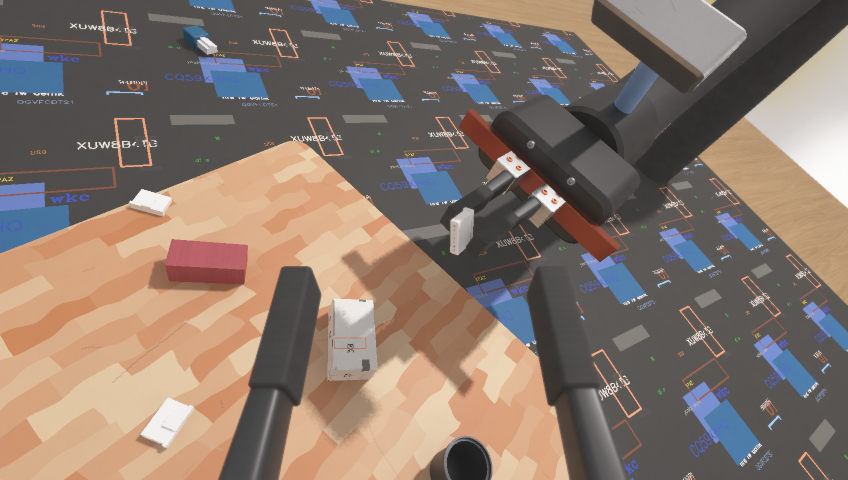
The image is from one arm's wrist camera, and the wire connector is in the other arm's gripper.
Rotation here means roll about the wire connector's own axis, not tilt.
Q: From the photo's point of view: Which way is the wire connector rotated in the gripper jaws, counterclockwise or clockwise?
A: Counterclockwise
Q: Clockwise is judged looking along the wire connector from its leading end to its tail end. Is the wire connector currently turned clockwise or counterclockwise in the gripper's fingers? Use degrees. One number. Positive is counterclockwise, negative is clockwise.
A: 30
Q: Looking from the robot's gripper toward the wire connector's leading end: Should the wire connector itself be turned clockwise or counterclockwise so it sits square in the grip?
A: Counterclockwise
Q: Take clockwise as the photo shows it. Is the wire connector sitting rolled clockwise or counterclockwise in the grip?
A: Counterclockwise
